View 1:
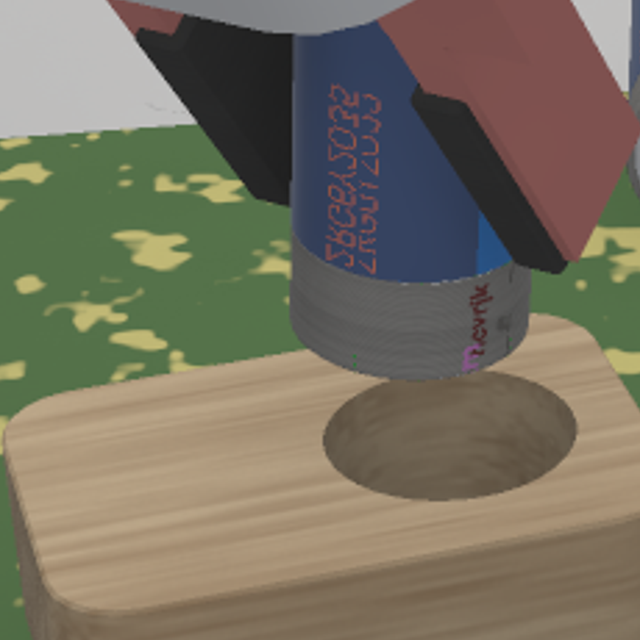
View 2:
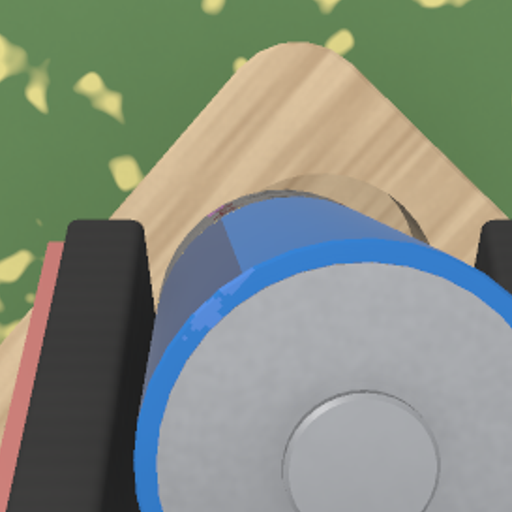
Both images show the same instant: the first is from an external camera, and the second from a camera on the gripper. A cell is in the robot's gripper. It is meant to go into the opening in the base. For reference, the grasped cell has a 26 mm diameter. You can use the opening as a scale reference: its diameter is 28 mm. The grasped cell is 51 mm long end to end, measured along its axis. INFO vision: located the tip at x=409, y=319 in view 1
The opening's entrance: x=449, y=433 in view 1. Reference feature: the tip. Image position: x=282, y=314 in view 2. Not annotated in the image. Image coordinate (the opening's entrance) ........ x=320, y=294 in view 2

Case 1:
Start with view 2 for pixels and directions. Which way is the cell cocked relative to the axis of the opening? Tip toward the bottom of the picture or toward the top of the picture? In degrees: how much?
Down, 1°
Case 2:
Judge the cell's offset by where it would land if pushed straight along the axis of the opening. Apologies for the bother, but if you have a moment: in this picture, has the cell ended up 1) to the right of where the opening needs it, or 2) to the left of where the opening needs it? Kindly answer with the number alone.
2
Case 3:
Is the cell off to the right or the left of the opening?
It's off to the left.
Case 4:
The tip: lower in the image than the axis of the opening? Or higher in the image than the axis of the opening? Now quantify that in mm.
Higher, 0.2 mm
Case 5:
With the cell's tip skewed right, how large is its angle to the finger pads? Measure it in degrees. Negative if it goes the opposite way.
-5
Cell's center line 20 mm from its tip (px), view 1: x=415, y=158
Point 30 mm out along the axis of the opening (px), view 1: x=434, y=190
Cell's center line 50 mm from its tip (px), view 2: x=359, y=464
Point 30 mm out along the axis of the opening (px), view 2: x=331, y=353
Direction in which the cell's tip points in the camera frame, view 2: [-0.09, -0.24, 0.97]
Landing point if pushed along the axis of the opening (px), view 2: x=282, y=293
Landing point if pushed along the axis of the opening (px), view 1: x=416, y=422
